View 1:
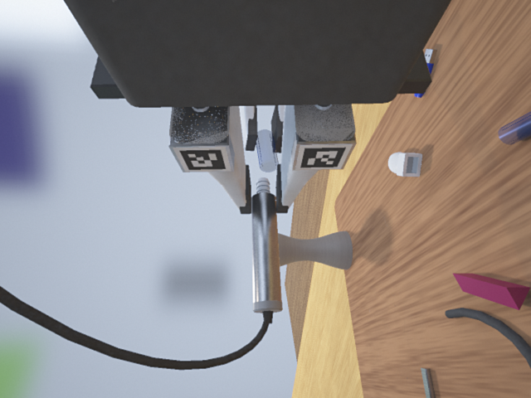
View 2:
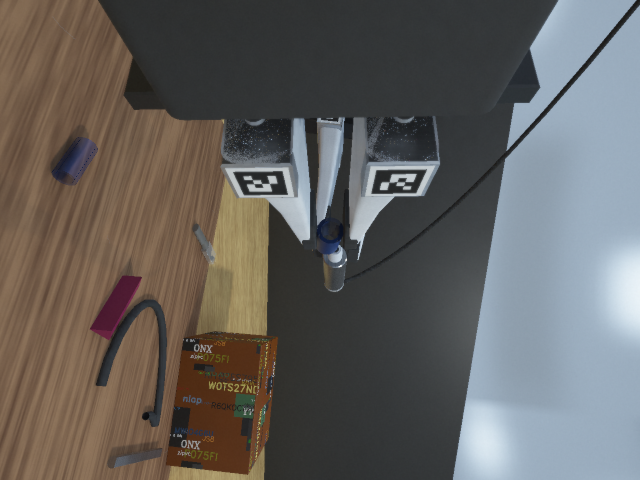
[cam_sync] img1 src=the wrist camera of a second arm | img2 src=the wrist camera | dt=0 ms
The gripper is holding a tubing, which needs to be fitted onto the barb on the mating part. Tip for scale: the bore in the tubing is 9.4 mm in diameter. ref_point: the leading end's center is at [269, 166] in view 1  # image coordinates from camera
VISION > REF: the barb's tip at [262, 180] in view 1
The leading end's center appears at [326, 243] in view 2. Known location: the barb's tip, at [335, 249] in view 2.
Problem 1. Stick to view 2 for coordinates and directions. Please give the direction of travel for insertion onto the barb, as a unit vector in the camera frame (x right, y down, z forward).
[0.03, 0.35, 0.94]
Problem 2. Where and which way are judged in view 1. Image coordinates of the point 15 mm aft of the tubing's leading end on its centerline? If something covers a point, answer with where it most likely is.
[266, 150]
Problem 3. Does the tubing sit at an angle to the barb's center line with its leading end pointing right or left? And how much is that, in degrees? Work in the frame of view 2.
4° left
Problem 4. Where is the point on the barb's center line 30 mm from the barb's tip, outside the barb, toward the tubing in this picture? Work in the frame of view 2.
[335, 230]
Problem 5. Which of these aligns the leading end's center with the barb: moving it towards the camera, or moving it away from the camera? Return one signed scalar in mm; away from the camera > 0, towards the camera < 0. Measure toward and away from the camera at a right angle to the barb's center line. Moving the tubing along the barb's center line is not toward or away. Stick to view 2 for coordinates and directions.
0
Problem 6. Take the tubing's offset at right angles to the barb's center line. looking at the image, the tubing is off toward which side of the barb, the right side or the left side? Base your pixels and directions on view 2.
the left side
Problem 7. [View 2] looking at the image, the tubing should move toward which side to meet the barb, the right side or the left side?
the right side
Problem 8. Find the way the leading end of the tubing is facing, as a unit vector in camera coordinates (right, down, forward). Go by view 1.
[0.13, 0.82, -0.56]
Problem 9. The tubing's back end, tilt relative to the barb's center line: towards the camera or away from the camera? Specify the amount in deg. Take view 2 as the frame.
8° towards
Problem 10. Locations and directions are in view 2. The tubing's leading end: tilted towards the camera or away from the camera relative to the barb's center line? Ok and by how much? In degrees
8° away
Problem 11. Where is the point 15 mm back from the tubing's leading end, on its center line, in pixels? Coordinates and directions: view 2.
[328, 237]
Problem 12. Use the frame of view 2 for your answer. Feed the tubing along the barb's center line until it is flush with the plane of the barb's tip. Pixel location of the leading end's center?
[327, 249]
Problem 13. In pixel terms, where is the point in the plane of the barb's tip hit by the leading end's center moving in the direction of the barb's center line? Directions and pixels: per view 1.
[270, 180]
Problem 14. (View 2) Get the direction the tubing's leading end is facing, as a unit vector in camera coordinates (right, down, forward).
[-0.05, 0.23, 0.97]
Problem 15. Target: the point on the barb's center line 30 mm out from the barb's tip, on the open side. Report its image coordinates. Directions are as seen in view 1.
[261, 143]
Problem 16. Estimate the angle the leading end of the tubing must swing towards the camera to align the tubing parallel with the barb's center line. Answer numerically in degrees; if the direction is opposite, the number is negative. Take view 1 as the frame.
-7
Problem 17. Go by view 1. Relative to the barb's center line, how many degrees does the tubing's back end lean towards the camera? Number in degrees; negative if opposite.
-7
